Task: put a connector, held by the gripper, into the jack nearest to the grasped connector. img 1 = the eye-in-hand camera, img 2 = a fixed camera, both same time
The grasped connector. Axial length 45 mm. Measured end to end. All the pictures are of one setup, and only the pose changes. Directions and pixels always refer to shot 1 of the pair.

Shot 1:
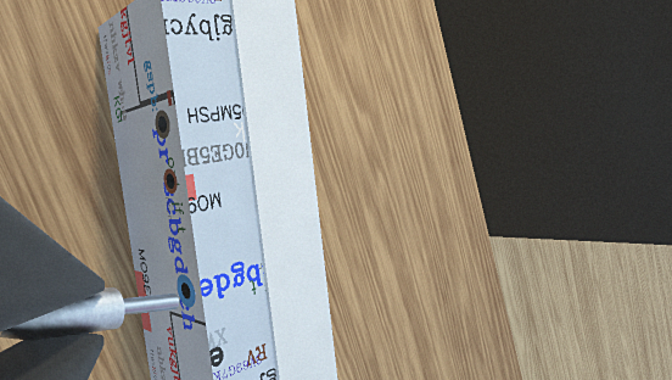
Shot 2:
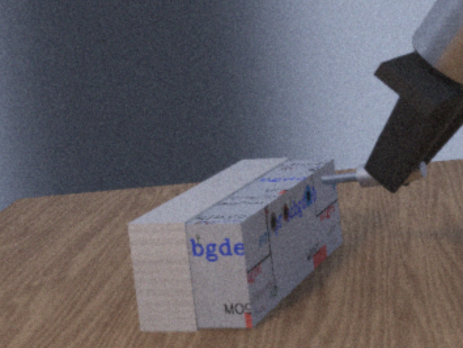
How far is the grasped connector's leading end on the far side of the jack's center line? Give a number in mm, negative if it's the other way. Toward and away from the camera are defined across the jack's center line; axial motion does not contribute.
-6.1
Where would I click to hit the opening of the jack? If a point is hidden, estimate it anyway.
[185, 290]

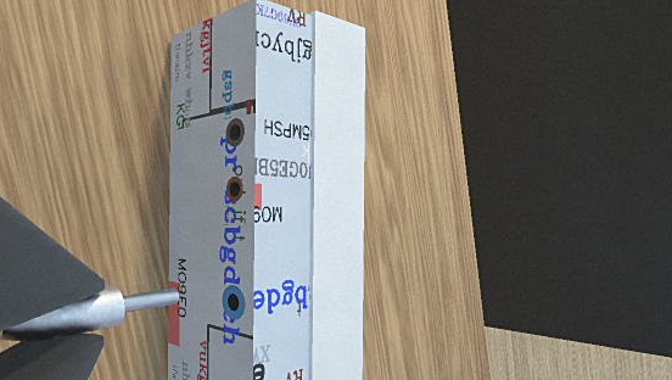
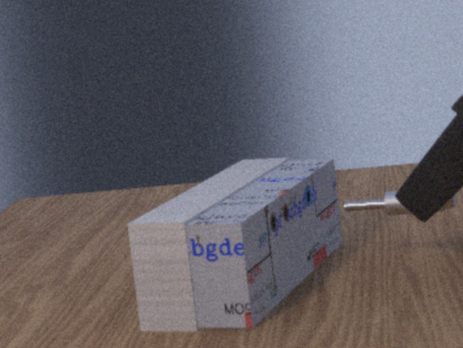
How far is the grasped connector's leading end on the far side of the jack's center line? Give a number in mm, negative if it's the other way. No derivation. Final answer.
3.8
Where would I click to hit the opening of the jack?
[233, 302]

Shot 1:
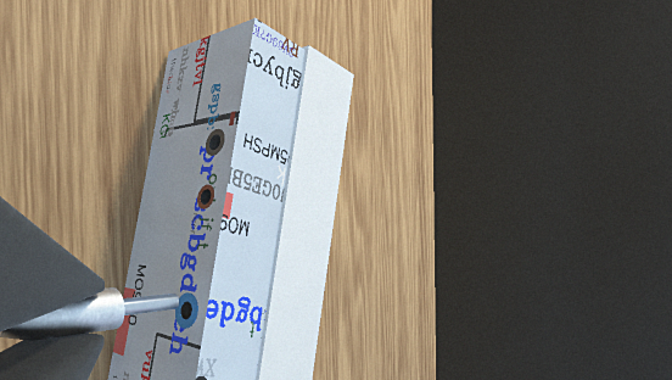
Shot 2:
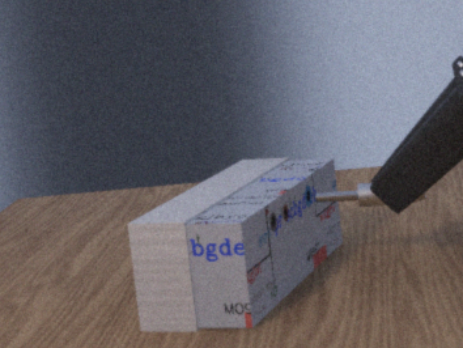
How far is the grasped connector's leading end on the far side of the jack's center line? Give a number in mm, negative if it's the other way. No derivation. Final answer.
0.4
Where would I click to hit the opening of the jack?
[186, 310]

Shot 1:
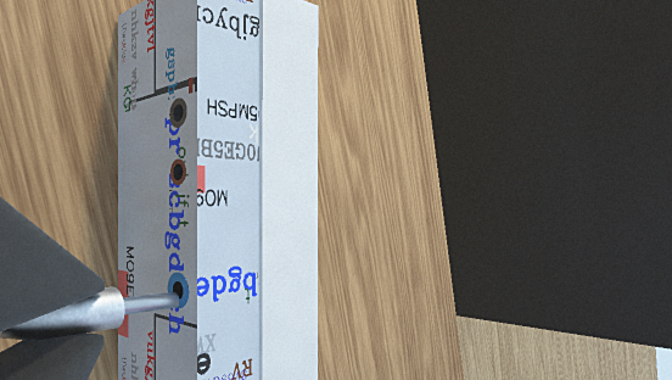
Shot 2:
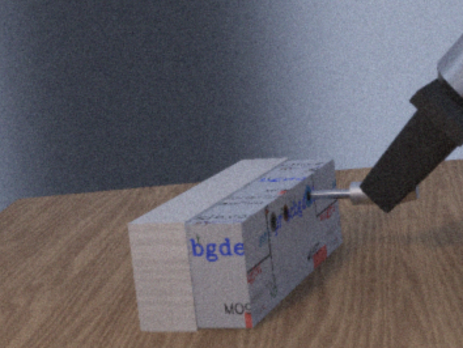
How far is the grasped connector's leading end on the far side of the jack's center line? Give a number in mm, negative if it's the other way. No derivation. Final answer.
0.6
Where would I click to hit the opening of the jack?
[178, 290]

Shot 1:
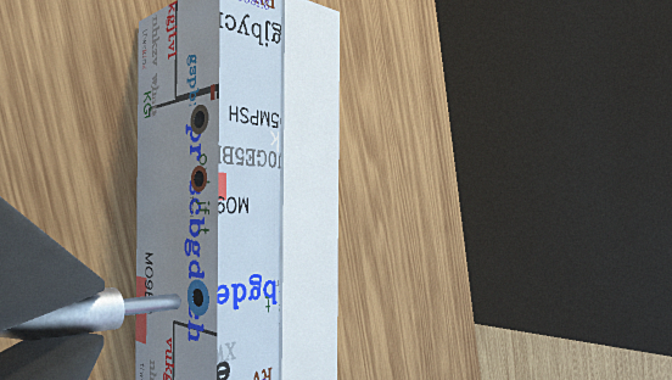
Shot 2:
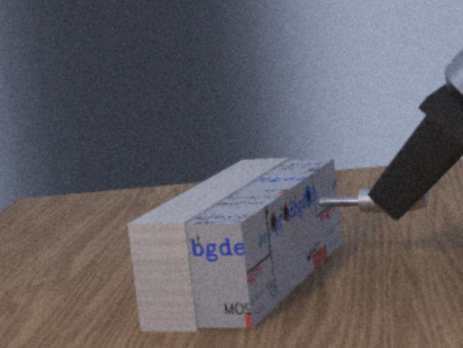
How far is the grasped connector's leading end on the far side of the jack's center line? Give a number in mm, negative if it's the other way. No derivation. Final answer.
3.2
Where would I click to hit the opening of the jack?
[198, 297]
